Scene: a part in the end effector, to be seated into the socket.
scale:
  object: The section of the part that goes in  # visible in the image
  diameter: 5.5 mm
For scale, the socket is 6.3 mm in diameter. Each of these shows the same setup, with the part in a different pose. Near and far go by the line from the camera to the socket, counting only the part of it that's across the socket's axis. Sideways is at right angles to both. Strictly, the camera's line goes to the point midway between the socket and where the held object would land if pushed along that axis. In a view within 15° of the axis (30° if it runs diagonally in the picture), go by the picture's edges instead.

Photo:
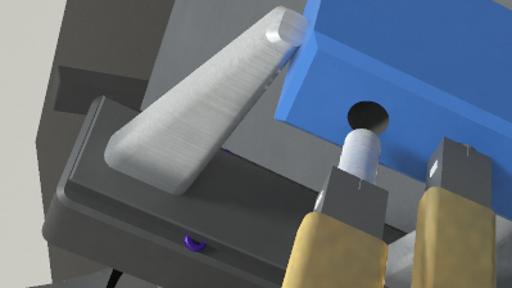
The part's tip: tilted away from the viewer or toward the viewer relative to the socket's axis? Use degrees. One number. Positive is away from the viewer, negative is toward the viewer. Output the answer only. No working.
+10
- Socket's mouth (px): (368, 118)
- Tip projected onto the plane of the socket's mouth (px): (365, 130)

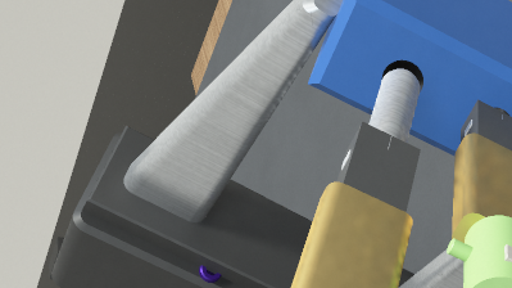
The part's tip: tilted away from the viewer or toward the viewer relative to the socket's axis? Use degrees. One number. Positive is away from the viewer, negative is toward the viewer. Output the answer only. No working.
-13
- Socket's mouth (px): (402, 80)
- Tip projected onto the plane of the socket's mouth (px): (405, 61)

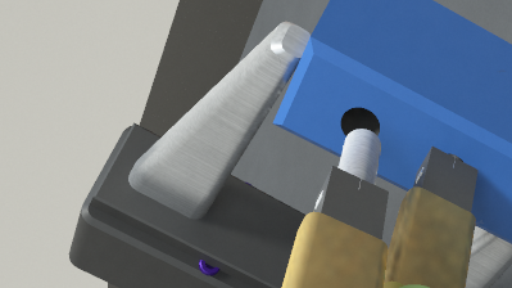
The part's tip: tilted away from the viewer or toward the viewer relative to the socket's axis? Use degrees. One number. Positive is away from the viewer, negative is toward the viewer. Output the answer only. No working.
+5
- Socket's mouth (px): (360, 125)
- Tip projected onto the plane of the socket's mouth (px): (372, 117)

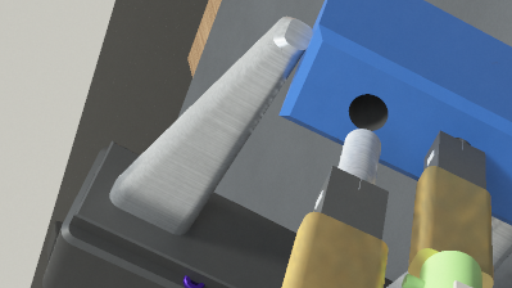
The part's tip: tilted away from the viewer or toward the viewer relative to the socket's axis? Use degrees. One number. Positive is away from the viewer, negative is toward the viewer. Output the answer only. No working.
0
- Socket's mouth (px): (368, 112)
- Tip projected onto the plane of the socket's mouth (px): (369, 112)

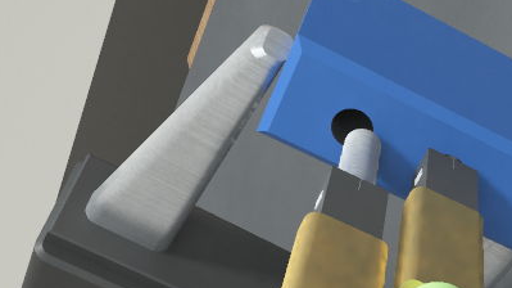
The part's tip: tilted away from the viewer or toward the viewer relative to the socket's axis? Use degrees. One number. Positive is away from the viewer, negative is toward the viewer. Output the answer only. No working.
0
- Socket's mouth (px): (352, 128)
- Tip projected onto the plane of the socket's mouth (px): (363, 142)

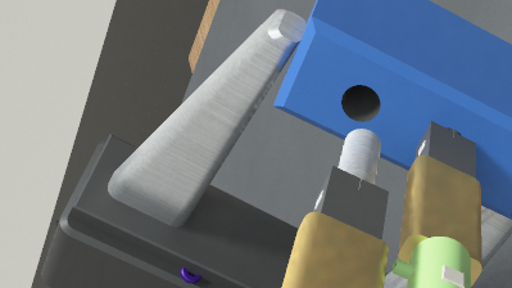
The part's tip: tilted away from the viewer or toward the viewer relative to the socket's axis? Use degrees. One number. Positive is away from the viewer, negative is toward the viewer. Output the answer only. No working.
0
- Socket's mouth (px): (360, 103)
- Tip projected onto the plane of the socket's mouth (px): (371, 103)

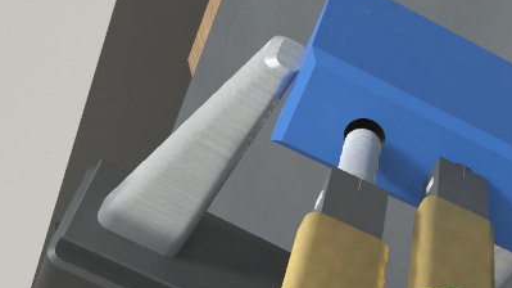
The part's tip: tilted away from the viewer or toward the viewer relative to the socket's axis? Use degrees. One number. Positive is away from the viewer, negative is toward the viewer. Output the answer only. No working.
0
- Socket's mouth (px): (364, 137)
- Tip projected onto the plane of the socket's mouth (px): (364, 137)

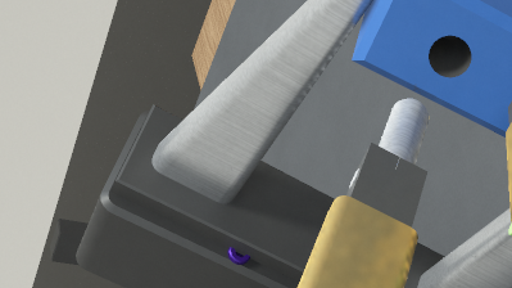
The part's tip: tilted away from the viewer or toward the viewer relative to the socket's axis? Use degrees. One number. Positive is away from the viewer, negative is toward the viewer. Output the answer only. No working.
-6
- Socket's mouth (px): (450, 56)
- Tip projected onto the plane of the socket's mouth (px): (413, 94)
